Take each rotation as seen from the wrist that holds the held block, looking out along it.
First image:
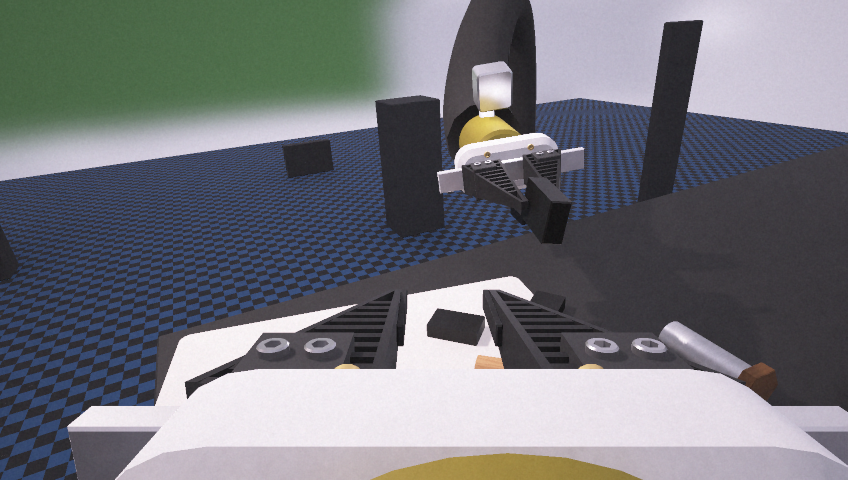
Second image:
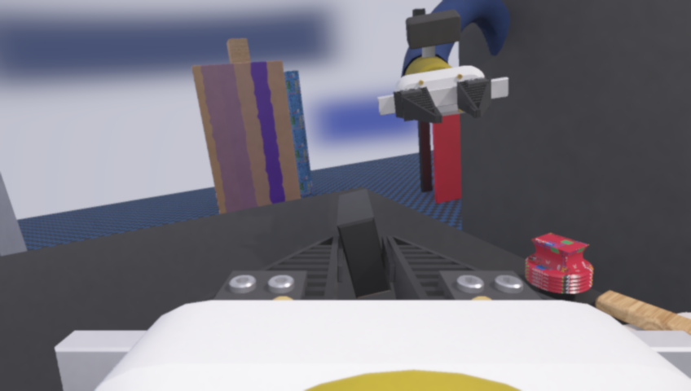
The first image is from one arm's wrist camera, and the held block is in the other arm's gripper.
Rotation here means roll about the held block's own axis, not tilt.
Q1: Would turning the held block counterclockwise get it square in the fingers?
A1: no

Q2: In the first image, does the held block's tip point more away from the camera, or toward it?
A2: toward

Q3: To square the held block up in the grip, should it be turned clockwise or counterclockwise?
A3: clockwise
